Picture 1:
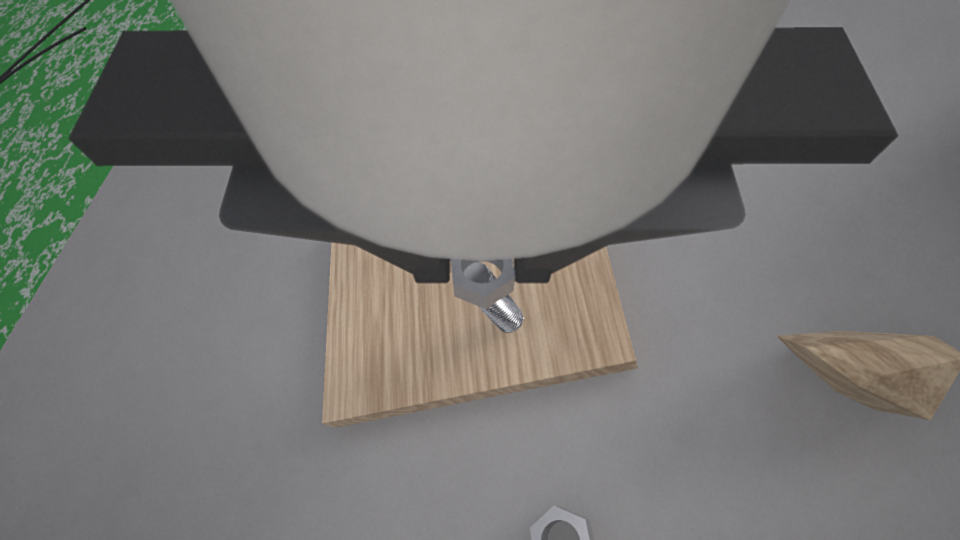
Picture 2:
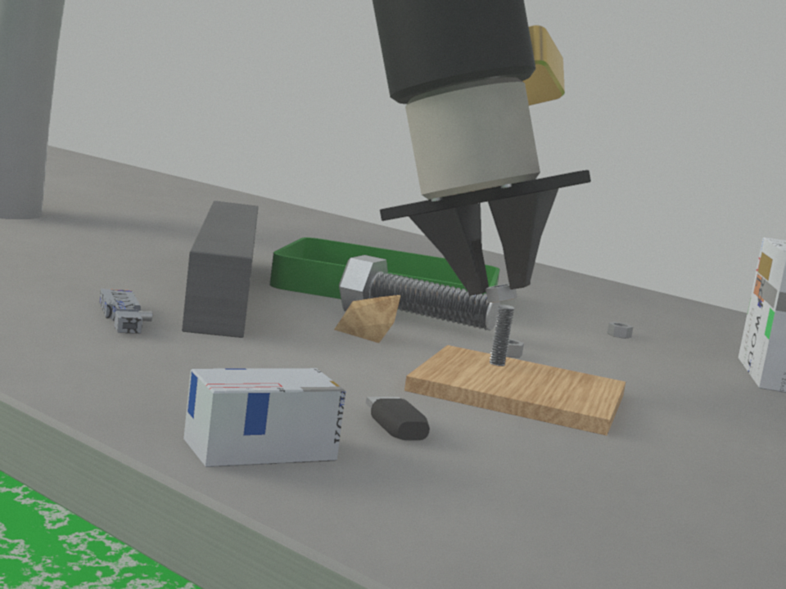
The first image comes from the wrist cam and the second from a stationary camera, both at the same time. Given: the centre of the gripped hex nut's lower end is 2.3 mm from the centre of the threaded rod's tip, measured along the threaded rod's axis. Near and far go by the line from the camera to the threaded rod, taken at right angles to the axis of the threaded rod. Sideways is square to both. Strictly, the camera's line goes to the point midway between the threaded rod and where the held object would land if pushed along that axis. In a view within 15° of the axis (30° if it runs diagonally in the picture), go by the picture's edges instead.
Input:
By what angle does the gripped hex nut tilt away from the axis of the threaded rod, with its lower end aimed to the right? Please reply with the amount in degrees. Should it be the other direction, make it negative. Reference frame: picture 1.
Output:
-16
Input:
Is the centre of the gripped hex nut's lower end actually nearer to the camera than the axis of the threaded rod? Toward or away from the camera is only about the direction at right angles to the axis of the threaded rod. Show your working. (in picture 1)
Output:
Picture 1: lower end at [482, 279], threaded rod at [473, 276]
Picture 2: lower end at [502, 300], threaded rod at [506, 306]
Let g be the gap along the axis, d the offset away from picture 1's camera, and s the offset to the right in picture 1
s ≈ 1.1 mm
In picture 1 it looks -1.6 mm out along the axis: 0.54 g + 0.84 d - 0.01 s = -1.6
In picture 2 it looks 2.8 mm out along the axis: 0.98 g - 0.18 d - 0.06 s = 2.8
Solving: g = 2.3 mm, d = -3.4 mm
Final answer: Yes
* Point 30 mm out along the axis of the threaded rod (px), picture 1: [413, 205]
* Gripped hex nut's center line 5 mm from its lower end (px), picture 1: [482, 268]
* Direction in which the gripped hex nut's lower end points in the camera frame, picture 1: [0.01, 0.47, 0.88]
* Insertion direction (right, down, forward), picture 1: [0.34, 0.43, 0.84]
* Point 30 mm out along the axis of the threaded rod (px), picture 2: [516, 244]
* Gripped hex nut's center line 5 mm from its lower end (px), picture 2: [500, 289]
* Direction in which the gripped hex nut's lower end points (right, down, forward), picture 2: [0.18, 0.98, 0.07]
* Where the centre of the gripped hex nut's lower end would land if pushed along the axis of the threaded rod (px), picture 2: [502, 304]
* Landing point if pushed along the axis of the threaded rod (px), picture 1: [485, 283]
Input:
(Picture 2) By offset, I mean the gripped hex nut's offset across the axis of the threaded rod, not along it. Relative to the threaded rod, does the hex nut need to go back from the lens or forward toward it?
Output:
Forward toward the lens, 2.8 mm.
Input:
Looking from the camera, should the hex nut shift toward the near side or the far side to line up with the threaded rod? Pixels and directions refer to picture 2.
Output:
Near side
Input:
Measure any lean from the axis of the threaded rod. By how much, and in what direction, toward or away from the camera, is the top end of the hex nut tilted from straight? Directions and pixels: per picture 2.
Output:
5° away from the camera
